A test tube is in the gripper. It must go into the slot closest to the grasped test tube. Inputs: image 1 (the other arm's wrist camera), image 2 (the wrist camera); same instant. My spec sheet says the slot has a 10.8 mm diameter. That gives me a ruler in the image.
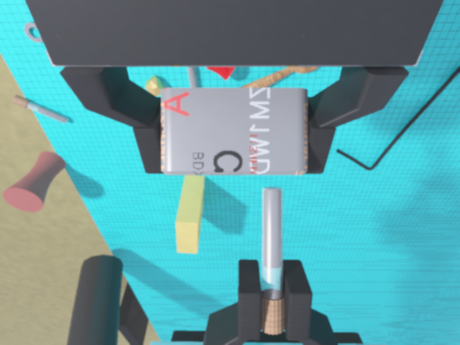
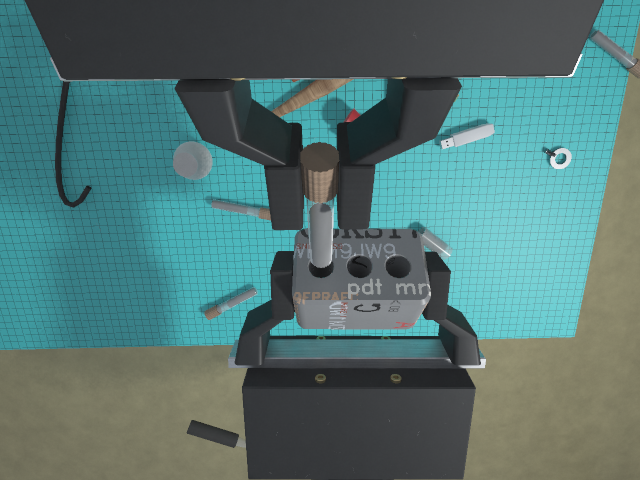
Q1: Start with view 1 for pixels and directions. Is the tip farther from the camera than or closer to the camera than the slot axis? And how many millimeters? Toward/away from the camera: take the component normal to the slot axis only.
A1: 0.0 mm
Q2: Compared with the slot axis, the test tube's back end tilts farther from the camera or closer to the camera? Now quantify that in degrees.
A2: 0.0°
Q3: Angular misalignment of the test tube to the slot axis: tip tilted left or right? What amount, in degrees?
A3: 0.0°
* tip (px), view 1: (272, 187)
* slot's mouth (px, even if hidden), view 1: (272, 173)
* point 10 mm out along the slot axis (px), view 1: (272, 195)
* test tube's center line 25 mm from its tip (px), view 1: (272, 244)
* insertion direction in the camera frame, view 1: [0.00, -1.00, -0.03]
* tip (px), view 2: (321, 258)
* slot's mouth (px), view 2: (321, 265)
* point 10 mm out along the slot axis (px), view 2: (321, 254)
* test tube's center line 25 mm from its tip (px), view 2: (320, 226)
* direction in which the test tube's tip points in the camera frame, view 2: [0.00, 0.52, 0.85]
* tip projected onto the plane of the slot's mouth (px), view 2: (321, 265)
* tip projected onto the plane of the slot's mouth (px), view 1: (272, 173)
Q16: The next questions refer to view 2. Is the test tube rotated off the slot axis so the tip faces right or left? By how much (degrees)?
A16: 0.0°
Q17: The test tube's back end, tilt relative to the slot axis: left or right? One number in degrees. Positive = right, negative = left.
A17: 0.0
